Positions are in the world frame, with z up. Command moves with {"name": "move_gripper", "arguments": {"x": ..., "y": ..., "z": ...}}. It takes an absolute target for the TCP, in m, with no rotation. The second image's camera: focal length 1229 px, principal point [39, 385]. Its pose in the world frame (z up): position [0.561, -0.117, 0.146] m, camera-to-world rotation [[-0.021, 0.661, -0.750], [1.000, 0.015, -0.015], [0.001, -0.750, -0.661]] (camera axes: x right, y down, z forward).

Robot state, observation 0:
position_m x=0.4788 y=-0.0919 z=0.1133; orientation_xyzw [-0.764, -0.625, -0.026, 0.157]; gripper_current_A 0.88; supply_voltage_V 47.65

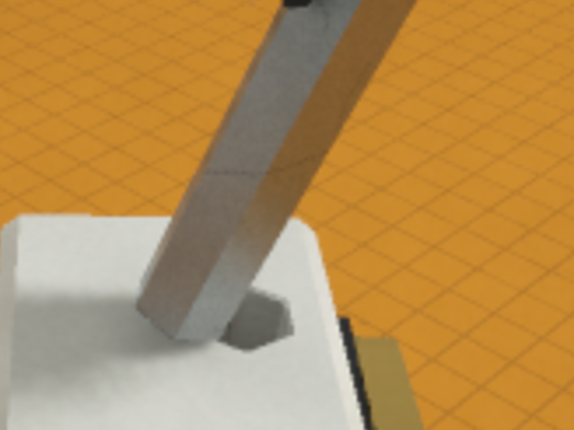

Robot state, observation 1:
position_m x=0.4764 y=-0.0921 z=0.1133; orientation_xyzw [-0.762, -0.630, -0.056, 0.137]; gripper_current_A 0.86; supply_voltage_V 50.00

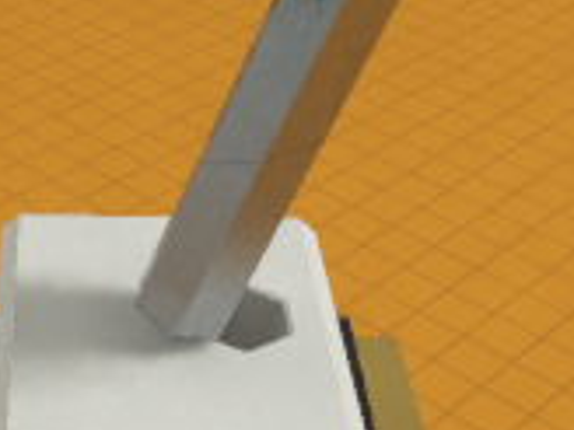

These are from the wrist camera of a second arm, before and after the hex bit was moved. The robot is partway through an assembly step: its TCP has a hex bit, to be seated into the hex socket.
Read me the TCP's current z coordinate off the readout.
0.1133

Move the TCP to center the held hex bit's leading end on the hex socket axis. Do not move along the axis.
{"name": "move_gripper", "arguments": {"x": 0.4746, "y": -0.0863, "z": 0.1133}}

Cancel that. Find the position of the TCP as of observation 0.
x=0.4788 y=-0.0919 z=0.1133

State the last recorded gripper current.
0.86 A
